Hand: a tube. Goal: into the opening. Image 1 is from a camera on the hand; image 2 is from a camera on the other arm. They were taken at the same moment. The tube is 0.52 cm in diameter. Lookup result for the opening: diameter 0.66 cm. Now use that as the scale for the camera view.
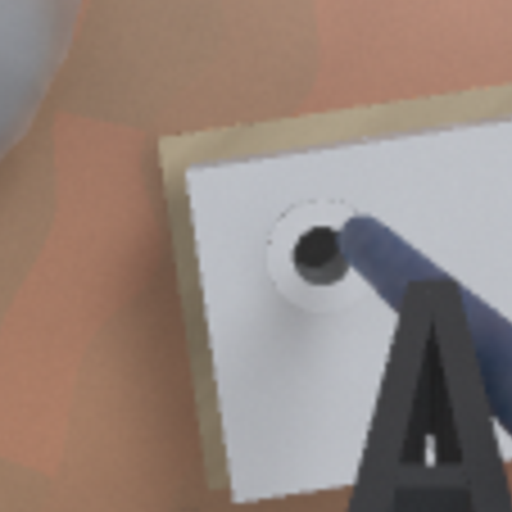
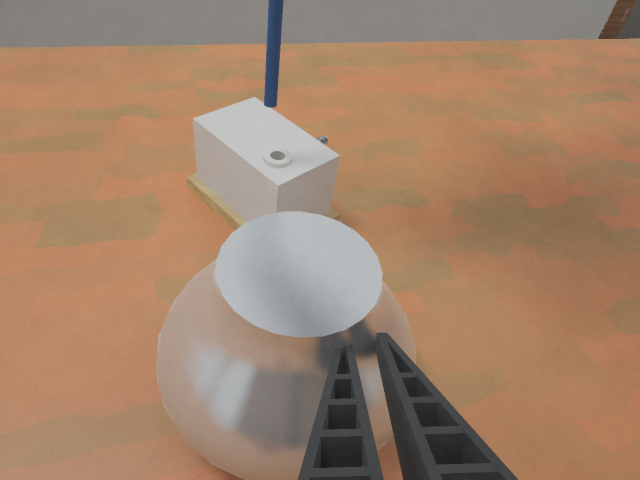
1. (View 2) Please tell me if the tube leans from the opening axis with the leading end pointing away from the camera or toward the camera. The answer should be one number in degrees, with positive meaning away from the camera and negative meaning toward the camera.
-3

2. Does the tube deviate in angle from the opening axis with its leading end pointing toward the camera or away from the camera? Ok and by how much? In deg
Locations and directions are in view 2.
Toward, 3°

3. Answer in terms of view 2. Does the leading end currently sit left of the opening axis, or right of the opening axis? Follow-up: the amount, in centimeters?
Left, 0.44 cm

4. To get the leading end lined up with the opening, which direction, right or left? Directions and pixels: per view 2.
Right

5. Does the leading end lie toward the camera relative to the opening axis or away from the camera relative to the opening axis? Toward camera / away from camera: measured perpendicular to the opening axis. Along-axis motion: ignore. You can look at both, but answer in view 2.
Away

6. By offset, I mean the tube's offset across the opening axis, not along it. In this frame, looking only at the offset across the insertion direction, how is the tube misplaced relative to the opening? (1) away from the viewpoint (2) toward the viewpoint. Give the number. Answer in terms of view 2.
1

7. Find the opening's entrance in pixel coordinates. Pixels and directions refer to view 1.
(322, 256)

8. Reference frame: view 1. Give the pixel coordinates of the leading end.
(363, 240)

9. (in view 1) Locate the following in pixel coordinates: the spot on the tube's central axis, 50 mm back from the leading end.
(425, 297)

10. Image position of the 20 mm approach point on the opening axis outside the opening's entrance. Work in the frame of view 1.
(329, 269)

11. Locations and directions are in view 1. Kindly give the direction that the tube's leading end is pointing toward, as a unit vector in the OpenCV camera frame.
[-0.07, 0.08, 0.99]

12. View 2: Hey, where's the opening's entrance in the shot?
(277, 155)

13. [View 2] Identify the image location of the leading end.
(270, 104)

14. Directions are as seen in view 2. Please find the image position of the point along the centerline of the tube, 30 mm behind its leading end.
(274, 28)

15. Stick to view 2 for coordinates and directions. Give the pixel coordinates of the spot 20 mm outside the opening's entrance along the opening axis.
(280, 114)

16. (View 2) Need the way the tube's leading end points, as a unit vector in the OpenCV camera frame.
[-0.12, 0.74, 0.66]

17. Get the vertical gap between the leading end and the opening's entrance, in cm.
2.37 cm

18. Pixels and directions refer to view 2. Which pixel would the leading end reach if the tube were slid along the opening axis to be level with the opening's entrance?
(267, 153)

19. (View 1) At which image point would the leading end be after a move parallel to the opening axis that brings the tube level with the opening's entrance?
(351, 227)

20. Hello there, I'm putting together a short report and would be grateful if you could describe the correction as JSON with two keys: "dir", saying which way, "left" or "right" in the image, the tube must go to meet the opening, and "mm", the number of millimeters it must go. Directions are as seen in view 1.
{"dir": "left", "mm": 3.2}

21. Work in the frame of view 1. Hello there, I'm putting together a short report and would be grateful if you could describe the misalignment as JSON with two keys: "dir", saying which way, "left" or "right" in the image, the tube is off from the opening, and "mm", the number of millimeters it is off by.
{"dir": "right", "mm": 3.2}
